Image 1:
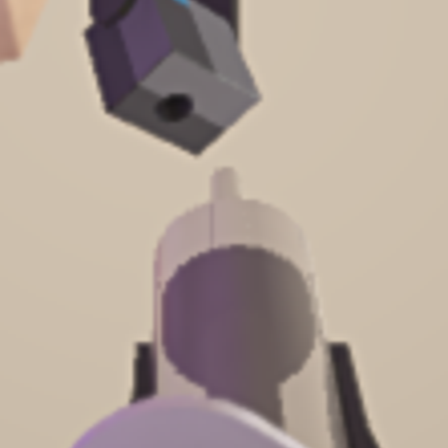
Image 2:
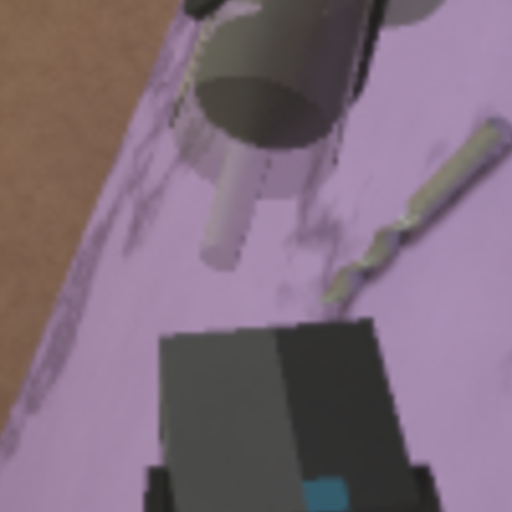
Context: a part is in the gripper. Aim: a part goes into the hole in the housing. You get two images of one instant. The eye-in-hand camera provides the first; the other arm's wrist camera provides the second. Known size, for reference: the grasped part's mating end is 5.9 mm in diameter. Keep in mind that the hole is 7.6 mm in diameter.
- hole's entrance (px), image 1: (174, 108)
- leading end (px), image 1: (226, 178)
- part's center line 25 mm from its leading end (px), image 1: (234, 280)
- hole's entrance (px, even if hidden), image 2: (276, 376)
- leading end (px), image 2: (218, 259)
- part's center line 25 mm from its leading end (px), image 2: (258, 121)
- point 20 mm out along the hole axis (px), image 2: (252, 242)
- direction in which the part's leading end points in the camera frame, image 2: [-0.24, 0.62, -0.75]
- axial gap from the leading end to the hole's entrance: 1.62 cm
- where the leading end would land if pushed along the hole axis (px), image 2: (235, 369)
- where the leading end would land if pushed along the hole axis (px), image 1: (200, 110)
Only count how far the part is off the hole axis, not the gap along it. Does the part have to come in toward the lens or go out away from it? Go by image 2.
out
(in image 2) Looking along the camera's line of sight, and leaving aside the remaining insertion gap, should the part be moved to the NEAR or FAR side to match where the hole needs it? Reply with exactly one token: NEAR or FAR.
FAR
